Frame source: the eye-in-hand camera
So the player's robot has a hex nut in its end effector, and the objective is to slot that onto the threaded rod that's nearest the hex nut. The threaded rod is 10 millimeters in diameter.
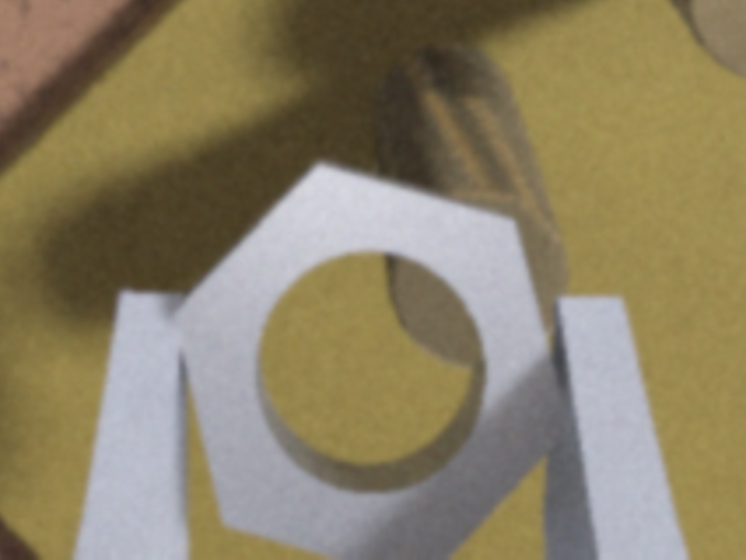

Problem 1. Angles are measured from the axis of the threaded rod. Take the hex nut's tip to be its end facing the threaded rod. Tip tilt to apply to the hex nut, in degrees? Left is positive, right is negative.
-2°
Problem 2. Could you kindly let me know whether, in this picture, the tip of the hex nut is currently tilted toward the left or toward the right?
The tip is tilted toward the left.
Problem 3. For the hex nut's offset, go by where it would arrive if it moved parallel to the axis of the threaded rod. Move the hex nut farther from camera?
Yes
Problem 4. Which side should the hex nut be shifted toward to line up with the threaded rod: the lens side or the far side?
the far side
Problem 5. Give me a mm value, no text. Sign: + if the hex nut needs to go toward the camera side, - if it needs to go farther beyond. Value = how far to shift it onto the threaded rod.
-2
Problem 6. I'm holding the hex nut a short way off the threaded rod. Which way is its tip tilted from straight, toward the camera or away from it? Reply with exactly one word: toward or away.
away
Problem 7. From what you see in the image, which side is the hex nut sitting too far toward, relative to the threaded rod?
The left
